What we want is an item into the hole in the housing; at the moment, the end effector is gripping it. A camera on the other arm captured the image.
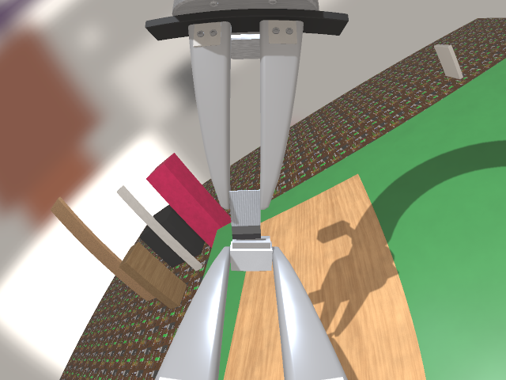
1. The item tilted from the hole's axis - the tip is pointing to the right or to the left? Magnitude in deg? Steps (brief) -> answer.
Tip at x=246, y=238
30 mm back along its center line: x=244, y=196
If it were straight, that would be at x=246, y=196
The difference has a component of 1.5 px to the left
At about 1.69 px/mm, that's 1.5 / 1.69 = 0.9 mm
Its back end leans asin(0.9 / 30) = 2° that way, so its tip points to the right
Final answer: 2 deg right

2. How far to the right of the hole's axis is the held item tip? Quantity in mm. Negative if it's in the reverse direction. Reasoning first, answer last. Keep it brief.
Tip at x=246, y=238, hole at x=251, y=239
Gap along the axis ≈ 2.1 mm
Pushed straight in, it lands at x=246, y=241
Its miss has a component of 4.6 px to the left
Scale that way ≈ 1.53 px/mm
Offset = 4.6 / 1.53 = 3.0 mm
Final answer: -3.0

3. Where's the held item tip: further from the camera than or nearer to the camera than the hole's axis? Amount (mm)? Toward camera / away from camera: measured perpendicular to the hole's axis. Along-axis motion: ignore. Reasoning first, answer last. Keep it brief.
Tip at x=246, y=238, hole at x=251, y=239
Gap along the axis ≈ 2.1 mm
Pushed straight in, it lands at x=246, y=241
Its miss has a component of 2.0 px nearer to the camera
Scale that way ≈ 0.88 px/mm
Offset = 2.0 / 0.88 = 2.3 mm
Final answer: 2.3 mm nearer
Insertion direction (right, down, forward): [0.00, 0.92, 0.39]
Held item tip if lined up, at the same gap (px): x=251, y=236
